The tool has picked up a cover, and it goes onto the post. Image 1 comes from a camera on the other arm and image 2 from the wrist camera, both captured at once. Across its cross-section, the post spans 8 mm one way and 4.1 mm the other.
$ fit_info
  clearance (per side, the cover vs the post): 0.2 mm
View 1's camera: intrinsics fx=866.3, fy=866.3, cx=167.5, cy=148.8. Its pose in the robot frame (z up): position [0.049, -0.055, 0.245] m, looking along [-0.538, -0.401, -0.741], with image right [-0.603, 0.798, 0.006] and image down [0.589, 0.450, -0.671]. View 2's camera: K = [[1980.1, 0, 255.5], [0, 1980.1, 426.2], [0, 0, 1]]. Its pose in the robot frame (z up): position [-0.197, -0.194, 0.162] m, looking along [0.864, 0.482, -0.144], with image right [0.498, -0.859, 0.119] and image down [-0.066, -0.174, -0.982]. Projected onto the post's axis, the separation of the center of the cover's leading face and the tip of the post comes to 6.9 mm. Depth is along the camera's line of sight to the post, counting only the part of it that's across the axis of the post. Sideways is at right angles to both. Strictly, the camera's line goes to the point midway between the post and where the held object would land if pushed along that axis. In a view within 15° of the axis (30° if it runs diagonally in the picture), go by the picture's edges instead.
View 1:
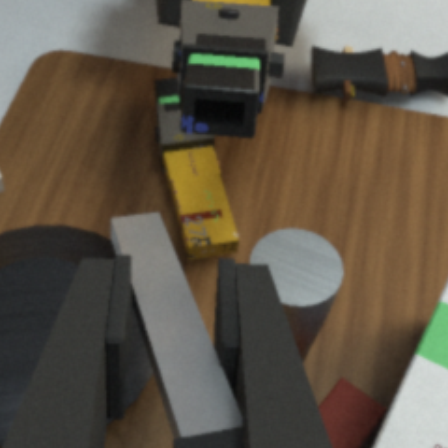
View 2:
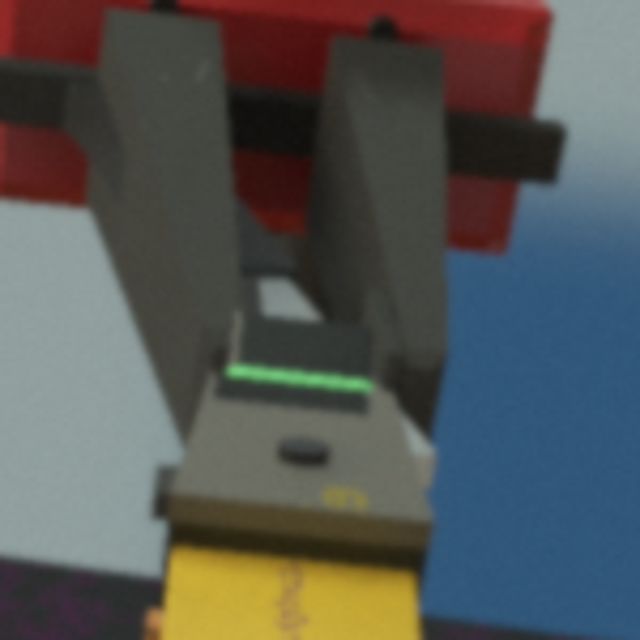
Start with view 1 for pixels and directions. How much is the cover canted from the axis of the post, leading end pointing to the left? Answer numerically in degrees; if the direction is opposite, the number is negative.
16

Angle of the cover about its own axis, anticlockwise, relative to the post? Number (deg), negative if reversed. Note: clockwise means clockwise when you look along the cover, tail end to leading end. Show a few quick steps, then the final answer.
Across its leading end, its midline runs from [181, 109] to [257, 115]
Matched to the post, that would run from [181, 110] to [257, 114]
So it's rolled about 2° anticlockwise
Answer: 2

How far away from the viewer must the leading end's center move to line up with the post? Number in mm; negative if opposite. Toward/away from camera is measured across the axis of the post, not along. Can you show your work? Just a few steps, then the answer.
View 1: leading end at [219, 112], post at [135, 225]
View 2: leading end at [295, 359], post at [396, 472]
Let g be the gap along the axis, d the offset away from view 1's camera, and s the offset to the right in view 1
s ≈ 20.5 mm
In view 1 it looks 12.8 mm out along the axis: 0.61 g - 0.79 d + 0.09 s = 12.8
In view 2 it looks -13.8 mm out along the axis: 0.59 g + 0.33 d - 0.73 s = -13.8
Solving: g = 6.8 mm, d = -8.6 mm
Answer: 8.6

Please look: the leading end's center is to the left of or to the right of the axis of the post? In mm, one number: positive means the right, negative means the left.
20.5

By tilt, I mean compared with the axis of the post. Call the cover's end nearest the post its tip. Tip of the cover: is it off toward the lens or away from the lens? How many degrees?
Toward the lens, 13°
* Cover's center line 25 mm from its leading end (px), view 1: [224, 61]
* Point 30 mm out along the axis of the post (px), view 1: [103, 135]
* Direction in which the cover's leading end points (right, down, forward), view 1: [-0.10, 0.43, -0.90]
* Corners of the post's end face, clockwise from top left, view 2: [363, 455], [436, 453], [429, 488], [356, 491]
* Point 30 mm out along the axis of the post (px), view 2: [523, 629]
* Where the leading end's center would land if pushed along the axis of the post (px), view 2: [271, 329]
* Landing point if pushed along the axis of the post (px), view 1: [231, 133]

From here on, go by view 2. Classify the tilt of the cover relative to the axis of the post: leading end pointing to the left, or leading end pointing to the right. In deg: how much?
18° right
